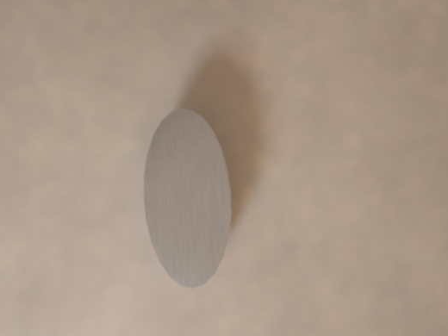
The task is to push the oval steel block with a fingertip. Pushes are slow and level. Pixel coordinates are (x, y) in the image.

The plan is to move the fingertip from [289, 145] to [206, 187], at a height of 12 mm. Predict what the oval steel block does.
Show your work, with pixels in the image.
In the image, it goes mostly left.
The center of mass is at [189, 193].
The push's line passes through the center of mass.
Pushing left, through the center of mass, slides it with almost no turn.
Answer: It slides along with almost no turn.
